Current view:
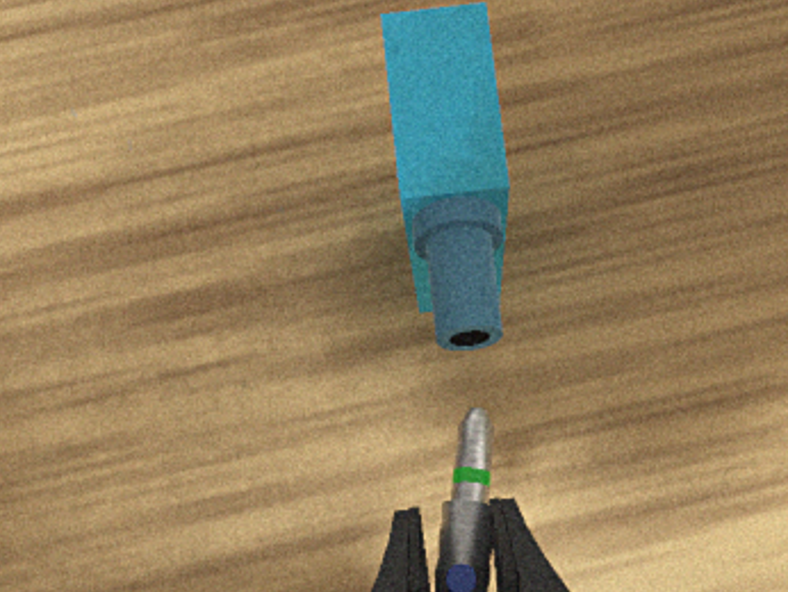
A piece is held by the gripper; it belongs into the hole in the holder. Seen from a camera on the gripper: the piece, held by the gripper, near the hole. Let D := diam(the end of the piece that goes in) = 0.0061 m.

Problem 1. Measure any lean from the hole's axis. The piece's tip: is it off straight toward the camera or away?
Away, by 4°.
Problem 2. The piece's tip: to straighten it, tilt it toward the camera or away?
Toward, by 4°.
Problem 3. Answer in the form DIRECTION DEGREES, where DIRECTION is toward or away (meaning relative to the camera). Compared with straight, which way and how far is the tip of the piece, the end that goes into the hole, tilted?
away 4
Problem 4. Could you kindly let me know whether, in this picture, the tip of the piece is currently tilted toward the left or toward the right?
The tip is tilted toward the right.
